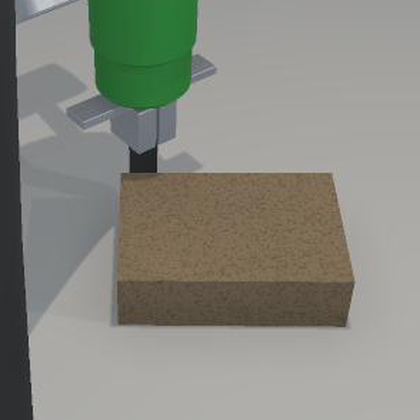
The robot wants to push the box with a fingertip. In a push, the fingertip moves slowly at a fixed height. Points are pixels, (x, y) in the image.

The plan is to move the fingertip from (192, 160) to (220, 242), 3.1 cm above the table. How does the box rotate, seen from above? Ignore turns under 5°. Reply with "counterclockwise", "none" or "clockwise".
counterclockwise
